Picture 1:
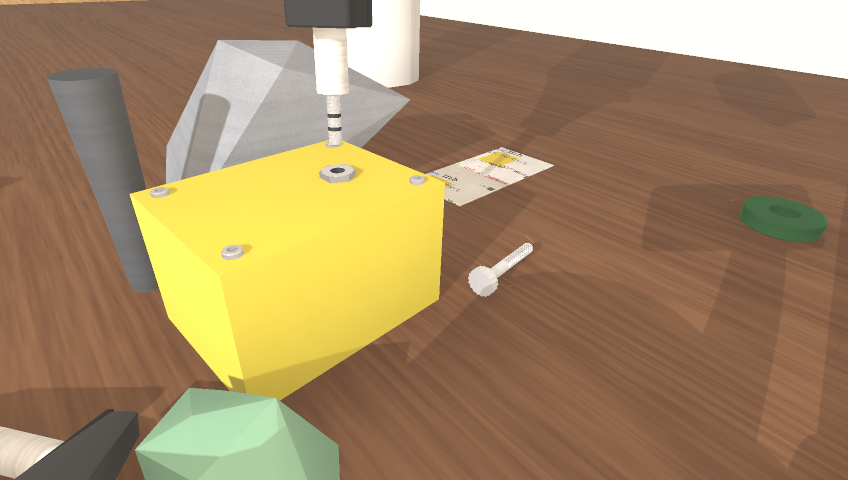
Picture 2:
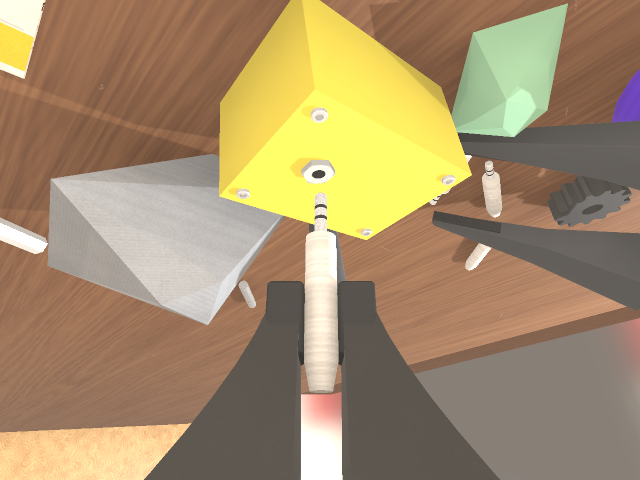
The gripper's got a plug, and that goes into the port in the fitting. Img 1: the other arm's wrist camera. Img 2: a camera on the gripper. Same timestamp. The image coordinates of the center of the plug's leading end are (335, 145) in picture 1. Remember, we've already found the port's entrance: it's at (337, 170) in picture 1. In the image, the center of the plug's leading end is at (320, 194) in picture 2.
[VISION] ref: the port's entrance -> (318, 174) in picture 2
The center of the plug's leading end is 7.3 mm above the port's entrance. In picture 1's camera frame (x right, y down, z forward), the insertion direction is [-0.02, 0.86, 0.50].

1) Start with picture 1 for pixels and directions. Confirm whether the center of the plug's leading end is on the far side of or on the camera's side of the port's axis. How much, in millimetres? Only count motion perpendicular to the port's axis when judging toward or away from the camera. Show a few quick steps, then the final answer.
Picture 1: tip at (335, 145), port at (337, 170)
Picture 2: tip at (320, 194), port at (318, 174)
Let g be the gap along the axis, d the offset away from picture 1's camera, and s the offset to the right in picture 1
s ≈ 0.0 mm
In picture 1 it looks 6.8 mm out along the axis: 0.92 g + 0.38 d = 6.8
In picture 2 it looks -0.2 mm across the axis (right is positive): -0.98 d - 0.21 s = -0.2
Solving: g = 7.3 mm, d = 0.2 mm
So: far side, 0.2 mm
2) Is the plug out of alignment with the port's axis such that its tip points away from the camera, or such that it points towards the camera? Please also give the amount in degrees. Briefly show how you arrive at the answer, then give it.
If it were straight, the plug would be seen about 70° from end-on
It's seen about 76° from end-on
Its rear end leans 76 - 70 = 6° away from the camera, so its tip points towards the camera
So: towards, 6 degrees
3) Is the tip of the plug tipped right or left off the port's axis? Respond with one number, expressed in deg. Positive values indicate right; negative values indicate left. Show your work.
Tip at (335, 145)
20 mm back along its center line: (331, 68)
If it were straight, that would be at (330, 69)
The difference has a component of 1.5 px right
At about 3.99 px/mm, that's 1.5 / 3.99 = 0.4 mm
Its rear end leans asin(0.4 / 20) = 1° that way, so its tip points left
So: -1
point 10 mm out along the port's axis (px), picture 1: (335, 136)
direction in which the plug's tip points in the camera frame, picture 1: [-0.02, 0.91, 0.41]
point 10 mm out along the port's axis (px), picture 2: (322, 202)
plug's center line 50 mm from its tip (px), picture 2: (321, 375)
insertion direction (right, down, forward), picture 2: [-0.11, -0.88, 0.46]
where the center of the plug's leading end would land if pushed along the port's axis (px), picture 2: (318, 174)
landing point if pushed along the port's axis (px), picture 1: (337, 170)
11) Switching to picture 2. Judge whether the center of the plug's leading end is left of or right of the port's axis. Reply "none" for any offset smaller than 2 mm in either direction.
none
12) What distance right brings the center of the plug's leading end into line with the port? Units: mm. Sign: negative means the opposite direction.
0.2
